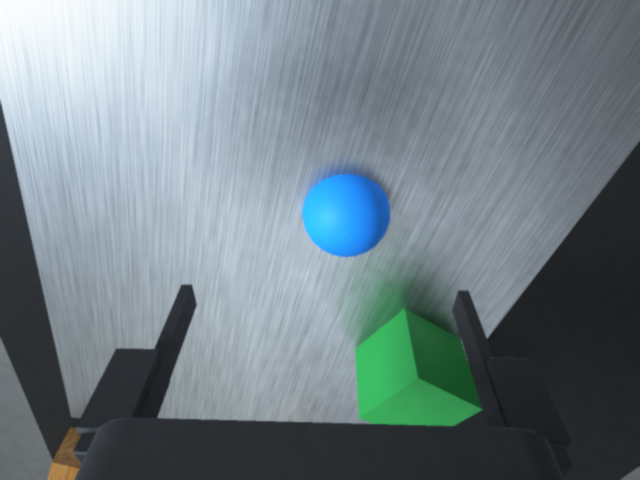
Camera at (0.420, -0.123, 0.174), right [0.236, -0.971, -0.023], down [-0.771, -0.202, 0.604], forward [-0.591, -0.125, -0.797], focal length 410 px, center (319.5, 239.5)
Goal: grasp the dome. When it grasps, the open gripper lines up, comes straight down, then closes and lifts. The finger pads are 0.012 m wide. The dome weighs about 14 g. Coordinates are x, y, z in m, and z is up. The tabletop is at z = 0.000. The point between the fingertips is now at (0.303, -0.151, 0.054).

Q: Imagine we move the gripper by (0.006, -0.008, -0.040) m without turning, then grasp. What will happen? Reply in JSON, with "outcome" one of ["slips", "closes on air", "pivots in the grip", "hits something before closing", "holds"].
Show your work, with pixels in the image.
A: Open fingertips: (234, 228) and (455, 233)
Their height above the table: 0.014 m
Way in: clear.
The fingers overlap it by 0.008 m from their tips.
They meet a corner or a slope.
That's too steep for friction to hold.
Answer: {"outcome": "slips"}
